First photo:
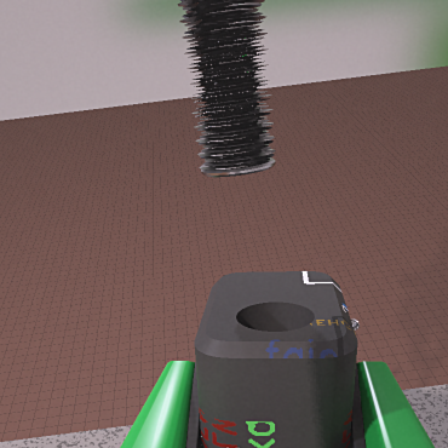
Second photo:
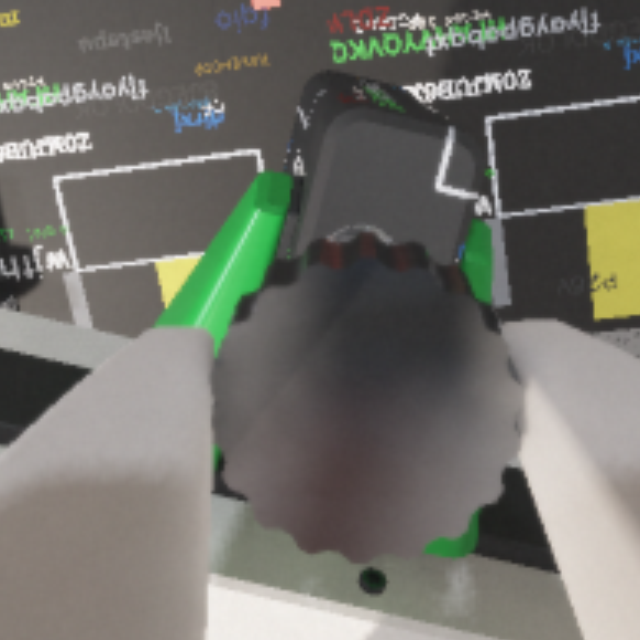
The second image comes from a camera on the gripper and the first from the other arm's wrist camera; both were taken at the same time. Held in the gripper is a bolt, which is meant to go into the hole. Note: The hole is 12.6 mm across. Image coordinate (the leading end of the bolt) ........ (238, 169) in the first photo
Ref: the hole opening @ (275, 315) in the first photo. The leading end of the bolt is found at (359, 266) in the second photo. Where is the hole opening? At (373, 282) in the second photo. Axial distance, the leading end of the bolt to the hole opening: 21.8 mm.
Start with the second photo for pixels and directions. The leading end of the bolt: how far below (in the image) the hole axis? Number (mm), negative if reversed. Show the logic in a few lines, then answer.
Leading end at (359, 266), hole at (373, 282)
Gap along the axis ≈ 21.8 mm
Pushed straight in, it lands at (347, 234)
Its miss has a component of 48.0 px up in the image
Scale that way ≈ 6.49 px/mm
Offset = 48.0 / 6.49 = 7.4 mm
Final answer: -7.4

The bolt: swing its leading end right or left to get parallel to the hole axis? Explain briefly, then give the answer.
Leading end at (359, 266)
50 mm back along its center line: (363, 387)
If it were straight, that would be at (405, 384)
The difference has a component of 42.2 px left
At about 10.41 px/mm, that's 42.2 / 10.41 = 4.1 mm
Its tail end leans asin(4.1 / 50) = 5° that way, so its leading end points right
Final answer: left
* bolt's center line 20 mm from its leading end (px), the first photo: (222, 16)
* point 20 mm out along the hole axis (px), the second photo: (388, 317)
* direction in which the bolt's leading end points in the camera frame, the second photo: [0.08, -0.15, 0.99]
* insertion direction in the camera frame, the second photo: [0.00, -0.14, 0.99]
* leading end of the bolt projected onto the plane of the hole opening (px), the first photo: (241, 302)
